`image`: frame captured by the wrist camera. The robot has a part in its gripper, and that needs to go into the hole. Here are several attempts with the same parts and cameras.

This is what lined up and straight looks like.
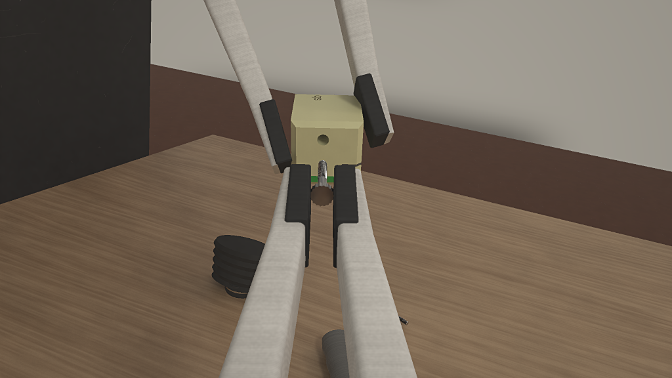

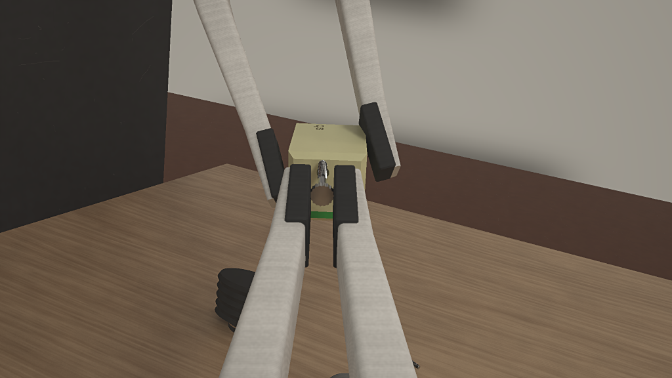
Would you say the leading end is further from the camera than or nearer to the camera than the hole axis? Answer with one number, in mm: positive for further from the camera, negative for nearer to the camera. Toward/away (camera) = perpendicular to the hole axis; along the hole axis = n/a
-3.7
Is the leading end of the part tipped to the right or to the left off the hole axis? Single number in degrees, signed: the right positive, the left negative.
-3
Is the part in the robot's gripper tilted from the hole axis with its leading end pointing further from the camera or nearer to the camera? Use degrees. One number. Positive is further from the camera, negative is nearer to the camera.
-3
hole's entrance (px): [322, 172]

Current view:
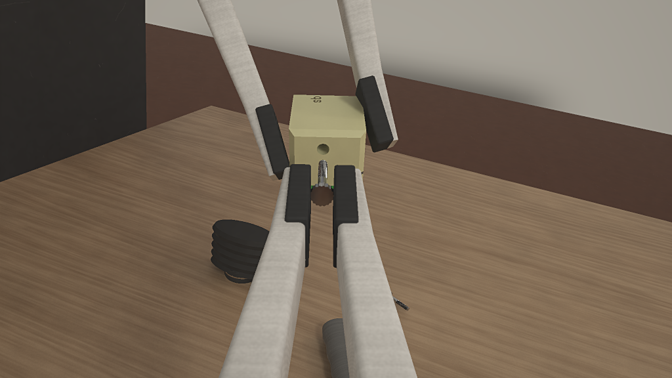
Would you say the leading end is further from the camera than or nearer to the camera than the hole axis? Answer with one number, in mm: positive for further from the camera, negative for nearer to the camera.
0.6
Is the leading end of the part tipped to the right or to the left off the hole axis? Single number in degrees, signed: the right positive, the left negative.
0
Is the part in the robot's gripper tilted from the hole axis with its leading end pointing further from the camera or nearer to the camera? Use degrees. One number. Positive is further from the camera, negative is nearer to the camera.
4
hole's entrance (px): [323, 149]

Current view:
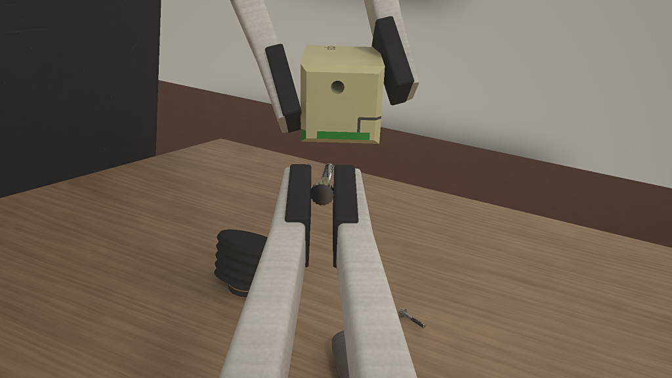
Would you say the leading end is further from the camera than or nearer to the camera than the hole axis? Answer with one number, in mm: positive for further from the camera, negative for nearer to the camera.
26.4
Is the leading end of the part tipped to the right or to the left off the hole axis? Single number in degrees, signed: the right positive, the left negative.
5
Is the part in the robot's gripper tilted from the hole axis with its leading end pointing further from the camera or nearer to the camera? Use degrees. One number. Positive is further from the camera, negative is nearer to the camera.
2
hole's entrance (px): [337, 87]

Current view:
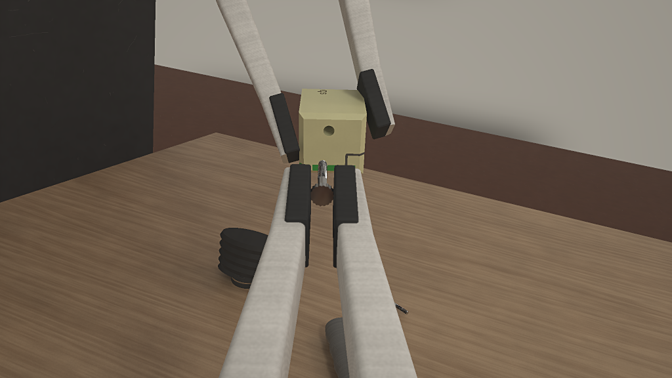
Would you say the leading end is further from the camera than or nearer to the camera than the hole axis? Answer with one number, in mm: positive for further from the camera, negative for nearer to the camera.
-2.3
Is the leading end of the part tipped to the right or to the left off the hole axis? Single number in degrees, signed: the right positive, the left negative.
0
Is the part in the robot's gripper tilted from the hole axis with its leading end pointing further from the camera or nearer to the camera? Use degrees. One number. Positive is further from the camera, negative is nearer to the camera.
0
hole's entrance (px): [328, 130]

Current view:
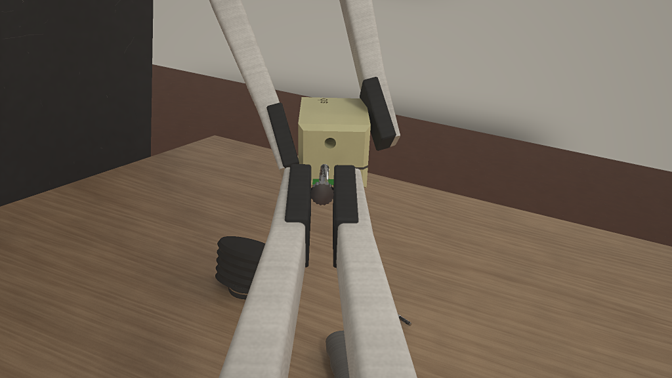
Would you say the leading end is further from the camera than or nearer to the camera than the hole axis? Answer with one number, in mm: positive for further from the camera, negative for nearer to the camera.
-0.1
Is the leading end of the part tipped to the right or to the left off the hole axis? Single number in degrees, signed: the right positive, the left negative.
2
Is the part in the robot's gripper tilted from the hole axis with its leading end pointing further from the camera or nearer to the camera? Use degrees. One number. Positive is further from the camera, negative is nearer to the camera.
5
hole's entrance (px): [330, 143]

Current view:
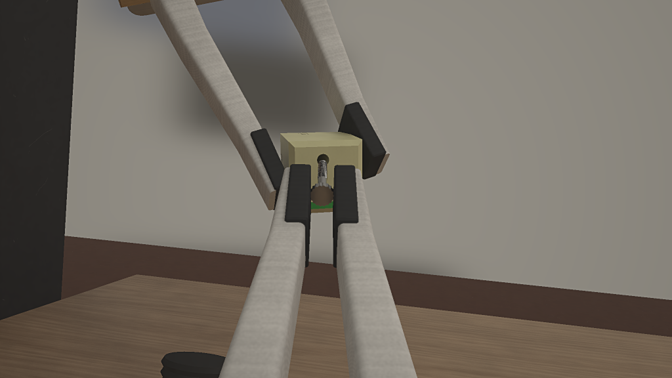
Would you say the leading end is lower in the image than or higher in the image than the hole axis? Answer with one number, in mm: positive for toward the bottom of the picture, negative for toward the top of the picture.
-0.2
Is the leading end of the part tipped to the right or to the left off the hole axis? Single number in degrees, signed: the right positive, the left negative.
10
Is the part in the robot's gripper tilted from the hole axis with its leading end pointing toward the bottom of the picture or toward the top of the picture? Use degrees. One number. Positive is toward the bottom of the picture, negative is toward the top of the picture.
-17
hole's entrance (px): [323, 160]

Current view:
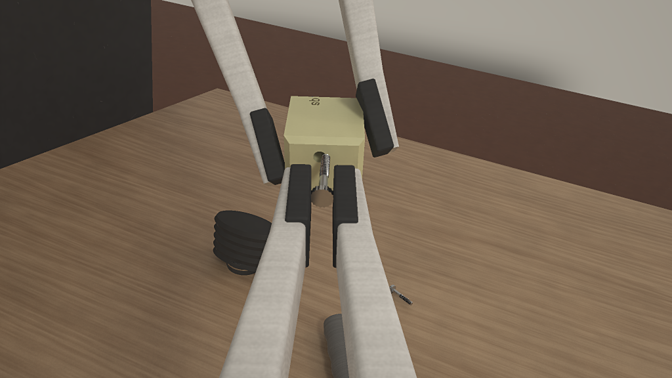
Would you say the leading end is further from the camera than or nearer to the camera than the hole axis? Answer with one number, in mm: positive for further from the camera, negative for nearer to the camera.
-0.2
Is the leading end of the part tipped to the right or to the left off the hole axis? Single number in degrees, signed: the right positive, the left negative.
2
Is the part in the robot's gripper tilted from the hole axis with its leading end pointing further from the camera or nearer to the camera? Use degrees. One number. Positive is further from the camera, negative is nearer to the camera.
-3
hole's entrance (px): [319, 157]
